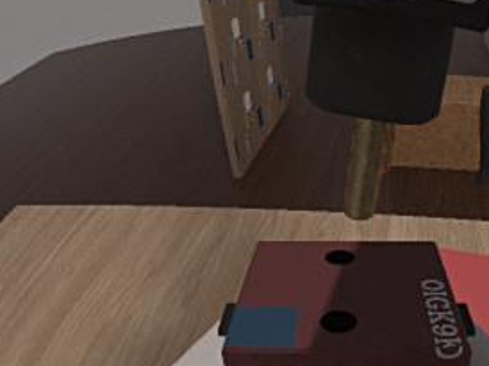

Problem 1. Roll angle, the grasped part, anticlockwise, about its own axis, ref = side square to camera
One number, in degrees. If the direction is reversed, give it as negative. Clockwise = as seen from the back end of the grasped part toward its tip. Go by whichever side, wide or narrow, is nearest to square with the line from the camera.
-5.1
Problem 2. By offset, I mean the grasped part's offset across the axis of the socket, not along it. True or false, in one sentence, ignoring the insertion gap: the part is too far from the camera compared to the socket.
True, it is too far from the camera.
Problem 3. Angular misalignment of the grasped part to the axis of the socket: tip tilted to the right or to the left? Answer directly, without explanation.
Left
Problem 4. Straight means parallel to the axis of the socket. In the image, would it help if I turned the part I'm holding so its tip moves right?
Yes
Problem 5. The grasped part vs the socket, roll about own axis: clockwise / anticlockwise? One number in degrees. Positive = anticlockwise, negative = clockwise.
-11.0
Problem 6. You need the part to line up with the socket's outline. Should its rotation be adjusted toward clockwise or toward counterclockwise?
It should be adjusted toward counterclockwise.
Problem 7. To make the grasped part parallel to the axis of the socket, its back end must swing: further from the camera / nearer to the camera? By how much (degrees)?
1.5° further
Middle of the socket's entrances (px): [339, 286]
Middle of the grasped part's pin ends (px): [368, 189]
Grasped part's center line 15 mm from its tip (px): [383, 95]
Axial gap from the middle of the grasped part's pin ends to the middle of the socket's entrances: 15.8 mm
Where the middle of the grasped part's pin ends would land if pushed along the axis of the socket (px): [366, 276]
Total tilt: 7.3°
